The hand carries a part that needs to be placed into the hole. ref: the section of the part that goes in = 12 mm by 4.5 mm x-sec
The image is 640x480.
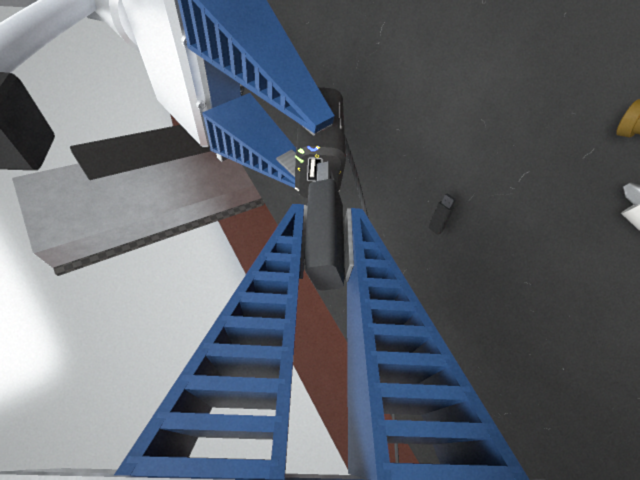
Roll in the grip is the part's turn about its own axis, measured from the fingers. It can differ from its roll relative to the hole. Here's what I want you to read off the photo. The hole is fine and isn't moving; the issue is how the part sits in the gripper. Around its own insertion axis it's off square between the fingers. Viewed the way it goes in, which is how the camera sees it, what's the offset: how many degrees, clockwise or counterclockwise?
20 degrees counterclockwise
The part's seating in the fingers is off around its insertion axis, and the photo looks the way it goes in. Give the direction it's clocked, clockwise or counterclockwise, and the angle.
counterclockwise, 20°
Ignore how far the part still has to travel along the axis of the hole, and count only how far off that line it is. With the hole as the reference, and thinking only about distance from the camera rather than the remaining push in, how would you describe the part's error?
Closer to the camera than the target
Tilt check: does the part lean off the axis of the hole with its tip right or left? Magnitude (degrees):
right, 1 degree
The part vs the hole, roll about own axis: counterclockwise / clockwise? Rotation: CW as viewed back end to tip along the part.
counterclockwise
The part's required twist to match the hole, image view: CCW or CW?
CW
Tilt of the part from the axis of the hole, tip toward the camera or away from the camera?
away
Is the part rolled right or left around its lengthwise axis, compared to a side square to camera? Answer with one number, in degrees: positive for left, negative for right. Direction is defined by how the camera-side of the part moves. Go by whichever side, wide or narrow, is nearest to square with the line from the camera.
15
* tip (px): [326, 173]
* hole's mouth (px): [314, 170]
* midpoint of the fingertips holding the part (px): [326, 216]
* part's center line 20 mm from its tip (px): [326, 211]
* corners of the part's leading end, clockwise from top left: [317, 163], [328, 161], [335, 183], [325, 185]
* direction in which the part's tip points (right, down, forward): [0.02, -0.81, 0.58]
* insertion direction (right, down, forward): [0.01, -0.84, 0.55]
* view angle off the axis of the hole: 44 degrees
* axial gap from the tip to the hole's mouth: 6 mm
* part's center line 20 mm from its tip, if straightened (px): [326, 212]
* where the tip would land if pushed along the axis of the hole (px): [326, 162]
